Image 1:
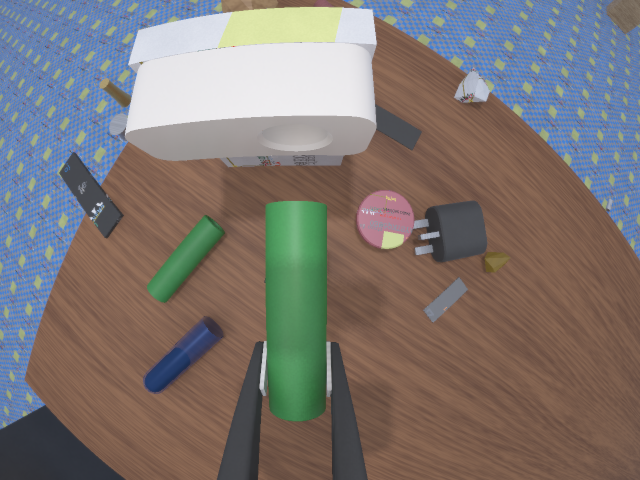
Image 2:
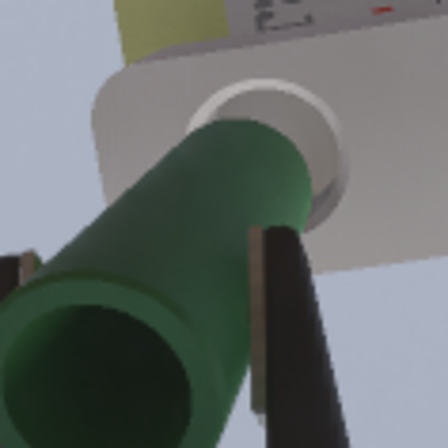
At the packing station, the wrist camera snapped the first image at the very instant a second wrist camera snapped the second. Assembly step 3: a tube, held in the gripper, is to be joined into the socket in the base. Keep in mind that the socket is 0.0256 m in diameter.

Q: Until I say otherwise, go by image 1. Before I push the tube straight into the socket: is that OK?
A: Yes. It's lined up and straight, so push it straight in.
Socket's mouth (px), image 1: [294, 139]
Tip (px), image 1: [296, 205]
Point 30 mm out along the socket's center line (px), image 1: [294, 215]
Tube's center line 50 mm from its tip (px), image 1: [296, 337]
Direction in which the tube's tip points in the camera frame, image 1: [0.00, -1.00, 0.03]
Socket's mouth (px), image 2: [265, 161]
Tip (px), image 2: [237, 191]
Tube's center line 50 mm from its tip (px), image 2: [168, 290]
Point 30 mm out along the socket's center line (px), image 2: [239, 202]
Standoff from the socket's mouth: 26 mm
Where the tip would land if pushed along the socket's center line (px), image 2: [259, 157]
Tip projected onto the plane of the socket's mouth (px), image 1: [296, 140]
